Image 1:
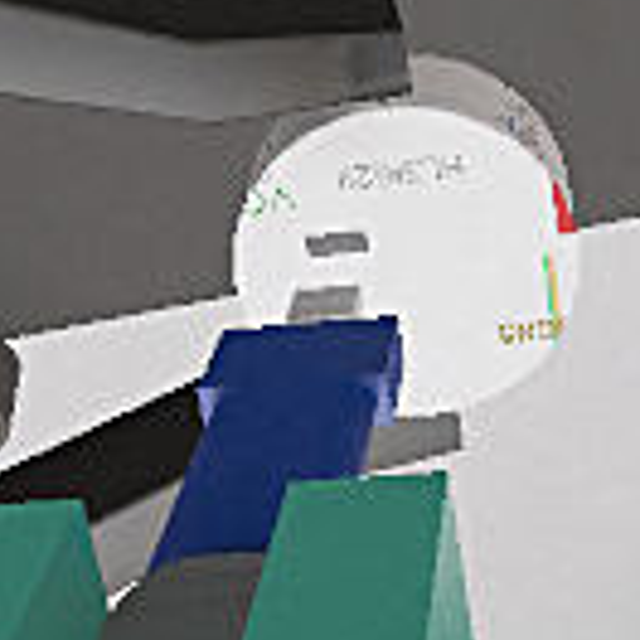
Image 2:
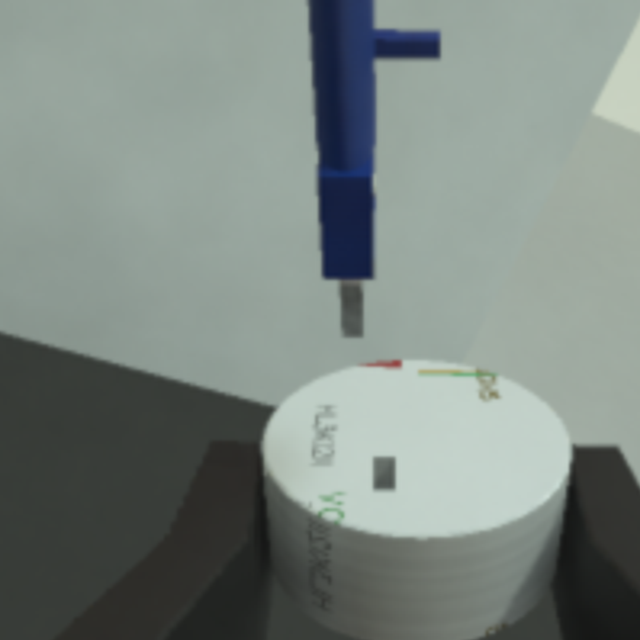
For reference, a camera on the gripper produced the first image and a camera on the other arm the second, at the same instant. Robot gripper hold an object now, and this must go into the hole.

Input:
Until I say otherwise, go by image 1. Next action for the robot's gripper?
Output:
Tilt the object's tail end 5° right, pivoting on its tip. Shift the object 3.3 mm away from the camera. Then push it straight in.

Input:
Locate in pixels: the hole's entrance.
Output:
[336, 243]

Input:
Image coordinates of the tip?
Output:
[329, 297]

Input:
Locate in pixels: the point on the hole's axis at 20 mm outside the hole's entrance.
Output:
[323, 339]

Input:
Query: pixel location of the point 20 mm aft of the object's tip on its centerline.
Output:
[293, 412]

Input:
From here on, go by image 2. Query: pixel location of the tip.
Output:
[353, 321]

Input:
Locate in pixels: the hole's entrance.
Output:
[384, 472]

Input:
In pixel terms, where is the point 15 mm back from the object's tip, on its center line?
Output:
[348, 180]

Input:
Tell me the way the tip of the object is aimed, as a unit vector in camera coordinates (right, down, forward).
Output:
[-0.02, 0.73, 0.68]

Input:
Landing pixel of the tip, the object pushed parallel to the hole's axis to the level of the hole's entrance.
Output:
[355, 467]

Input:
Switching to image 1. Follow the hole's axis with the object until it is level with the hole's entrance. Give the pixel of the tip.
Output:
[341, 214]

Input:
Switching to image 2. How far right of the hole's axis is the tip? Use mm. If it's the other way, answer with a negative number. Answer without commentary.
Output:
-3.2

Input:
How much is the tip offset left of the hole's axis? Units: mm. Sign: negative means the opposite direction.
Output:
3.2

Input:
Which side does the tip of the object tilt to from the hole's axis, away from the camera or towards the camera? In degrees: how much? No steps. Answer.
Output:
4° away

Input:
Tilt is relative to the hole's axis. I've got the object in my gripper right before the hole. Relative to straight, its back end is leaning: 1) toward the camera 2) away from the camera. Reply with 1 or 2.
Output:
1
